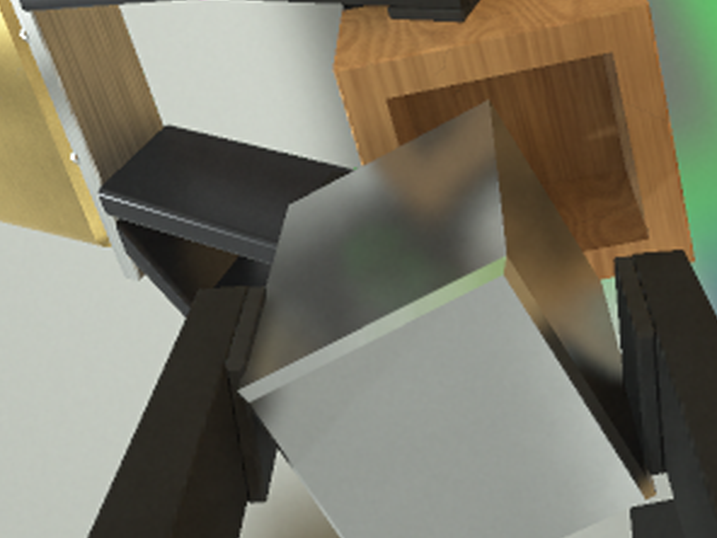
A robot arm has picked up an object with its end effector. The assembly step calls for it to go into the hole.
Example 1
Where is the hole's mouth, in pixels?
(521, 170)

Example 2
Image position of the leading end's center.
(446, 240)

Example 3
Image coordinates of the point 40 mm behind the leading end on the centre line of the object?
(448, 450)

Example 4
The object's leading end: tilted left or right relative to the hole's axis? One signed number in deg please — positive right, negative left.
1

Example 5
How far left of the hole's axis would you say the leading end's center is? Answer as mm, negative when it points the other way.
13

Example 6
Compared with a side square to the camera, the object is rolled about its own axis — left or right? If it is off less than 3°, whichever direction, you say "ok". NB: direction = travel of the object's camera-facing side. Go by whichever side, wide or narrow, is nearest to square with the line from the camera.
left

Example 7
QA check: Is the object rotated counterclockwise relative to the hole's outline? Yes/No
Yes

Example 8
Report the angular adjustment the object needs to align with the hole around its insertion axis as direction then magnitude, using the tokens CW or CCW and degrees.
CW 17

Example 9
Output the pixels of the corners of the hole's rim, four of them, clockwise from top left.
(385, 98), (612, 51), (649, 239), (437, 279)

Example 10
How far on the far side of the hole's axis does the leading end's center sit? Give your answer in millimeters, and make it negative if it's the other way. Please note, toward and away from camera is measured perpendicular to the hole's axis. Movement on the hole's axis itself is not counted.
7

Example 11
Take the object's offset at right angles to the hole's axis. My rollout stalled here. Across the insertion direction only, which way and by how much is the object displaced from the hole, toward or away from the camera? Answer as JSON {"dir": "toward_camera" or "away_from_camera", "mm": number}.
{"dir": "away_from_camera", "mm": 7}

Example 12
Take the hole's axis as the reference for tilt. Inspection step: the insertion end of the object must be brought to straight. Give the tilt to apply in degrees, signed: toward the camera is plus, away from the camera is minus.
7°

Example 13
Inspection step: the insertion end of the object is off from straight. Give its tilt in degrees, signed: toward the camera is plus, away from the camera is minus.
-7°

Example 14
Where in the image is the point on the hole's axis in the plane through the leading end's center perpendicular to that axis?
(525, 195)

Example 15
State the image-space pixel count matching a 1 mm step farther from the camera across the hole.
5.1

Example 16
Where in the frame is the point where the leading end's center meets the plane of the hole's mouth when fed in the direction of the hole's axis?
(444, 213)

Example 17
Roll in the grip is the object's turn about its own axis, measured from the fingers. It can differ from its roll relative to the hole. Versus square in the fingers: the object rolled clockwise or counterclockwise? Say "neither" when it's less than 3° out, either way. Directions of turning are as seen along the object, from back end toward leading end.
counterclockwise
